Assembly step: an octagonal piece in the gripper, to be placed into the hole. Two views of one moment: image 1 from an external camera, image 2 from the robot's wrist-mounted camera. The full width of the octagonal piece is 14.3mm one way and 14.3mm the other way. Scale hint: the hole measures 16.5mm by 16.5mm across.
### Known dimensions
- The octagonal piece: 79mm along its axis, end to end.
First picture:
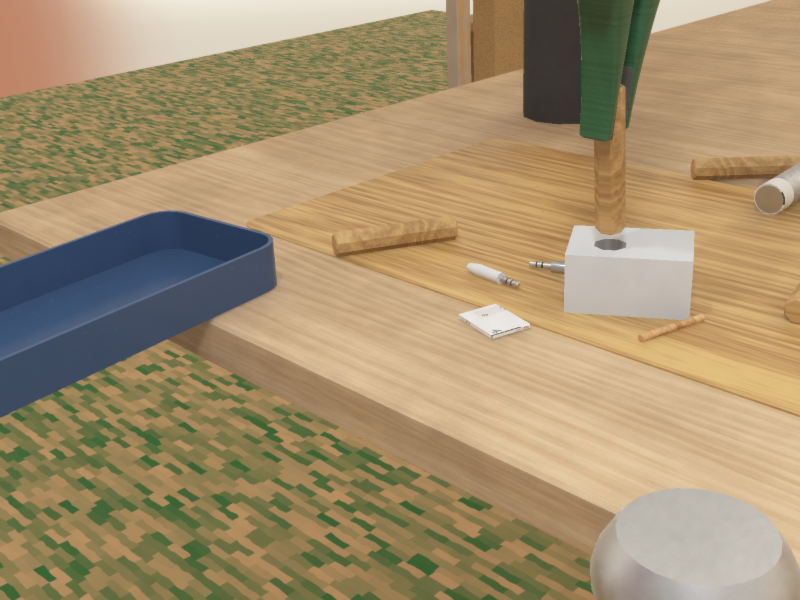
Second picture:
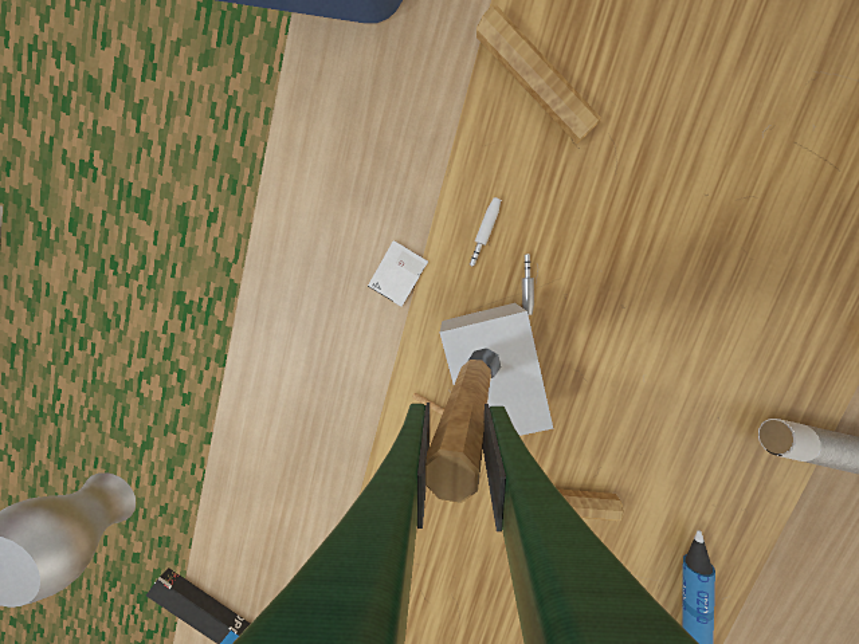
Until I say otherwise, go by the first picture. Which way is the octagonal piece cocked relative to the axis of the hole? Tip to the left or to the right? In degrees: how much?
right, 2 degrees
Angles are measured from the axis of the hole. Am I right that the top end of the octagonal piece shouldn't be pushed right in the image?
No
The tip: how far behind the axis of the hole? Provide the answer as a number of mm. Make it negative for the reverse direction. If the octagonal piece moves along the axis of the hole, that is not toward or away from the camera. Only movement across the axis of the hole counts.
-5.2
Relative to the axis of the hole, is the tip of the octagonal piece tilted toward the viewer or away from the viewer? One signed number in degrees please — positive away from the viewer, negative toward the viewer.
+8
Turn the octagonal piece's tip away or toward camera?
toward
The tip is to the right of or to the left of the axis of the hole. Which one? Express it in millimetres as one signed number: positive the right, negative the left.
-0.4
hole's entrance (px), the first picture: (610, 244)
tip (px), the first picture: (610, 228)
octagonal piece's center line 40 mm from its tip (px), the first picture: (609, 158)
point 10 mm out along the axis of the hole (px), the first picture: (611, 226)
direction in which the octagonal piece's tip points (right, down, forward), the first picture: [0.11, 0.85, 0.52]
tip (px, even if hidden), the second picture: (475, 373)
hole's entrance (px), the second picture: (484, 364)
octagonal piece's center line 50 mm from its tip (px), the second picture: (463, 423)
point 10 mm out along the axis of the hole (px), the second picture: (486, 370)
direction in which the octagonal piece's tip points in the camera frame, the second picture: [0.20, -0.16, 0.97]
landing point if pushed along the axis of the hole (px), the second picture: (474, 366)
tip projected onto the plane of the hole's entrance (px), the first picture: (609, 248)
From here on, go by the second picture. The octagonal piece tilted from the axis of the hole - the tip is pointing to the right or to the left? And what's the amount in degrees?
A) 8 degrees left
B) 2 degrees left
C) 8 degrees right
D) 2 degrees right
C
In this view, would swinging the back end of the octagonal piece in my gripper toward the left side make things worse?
Yes
